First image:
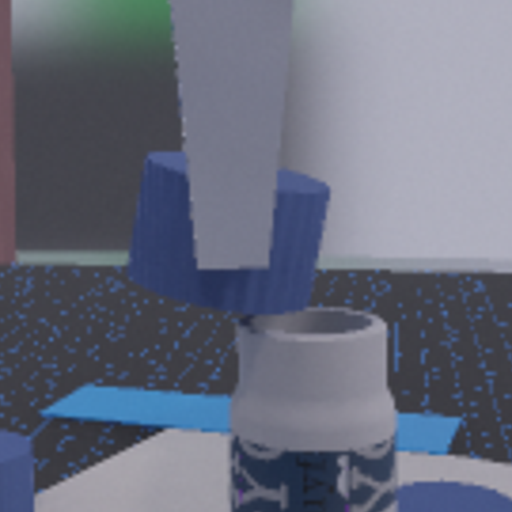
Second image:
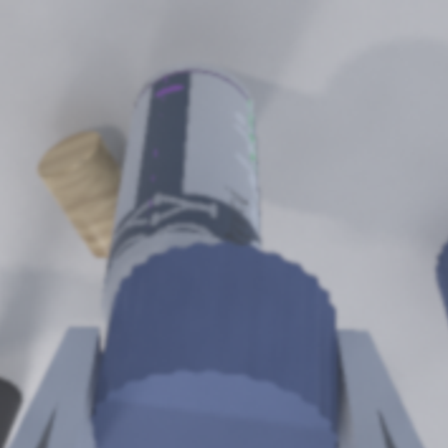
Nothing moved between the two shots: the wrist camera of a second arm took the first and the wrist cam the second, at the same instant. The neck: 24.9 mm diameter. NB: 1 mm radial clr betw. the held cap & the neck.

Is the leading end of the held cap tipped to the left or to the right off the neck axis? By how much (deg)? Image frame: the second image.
Right, 3.7°
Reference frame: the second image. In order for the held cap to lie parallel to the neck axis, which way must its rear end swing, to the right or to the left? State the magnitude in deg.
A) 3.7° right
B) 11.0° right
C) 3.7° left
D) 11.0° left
A
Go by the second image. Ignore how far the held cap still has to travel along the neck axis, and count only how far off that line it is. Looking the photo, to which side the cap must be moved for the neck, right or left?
Left
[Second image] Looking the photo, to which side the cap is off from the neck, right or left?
Right
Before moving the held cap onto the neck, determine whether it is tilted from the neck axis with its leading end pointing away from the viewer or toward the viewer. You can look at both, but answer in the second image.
Toward
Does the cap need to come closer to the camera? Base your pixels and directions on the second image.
No.
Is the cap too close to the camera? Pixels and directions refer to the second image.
Yes.
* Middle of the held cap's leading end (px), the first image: (217, 285)
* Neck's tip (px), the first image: (311, 321)
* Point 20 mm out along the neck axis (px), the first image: (311, 203)
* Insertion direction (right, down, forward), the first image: [0.01, 1.00, 0.06]
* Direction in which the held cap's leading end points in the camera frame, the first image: [-0.17, 0.98, 0.13]
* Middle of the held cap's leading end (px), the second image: (224, 317)
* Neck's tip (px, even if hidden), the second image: (179, 369)
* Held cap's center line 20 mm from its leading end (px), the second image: (212, 439)
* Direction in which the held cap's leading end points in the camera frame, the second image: [0.08, -0.70, 0.70]
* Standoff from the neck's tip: 5.0 mm
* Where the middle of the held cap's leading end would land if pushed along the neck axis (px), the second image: (224, 294)
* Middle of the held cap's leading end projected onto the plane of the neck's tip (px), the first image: (217, 314)
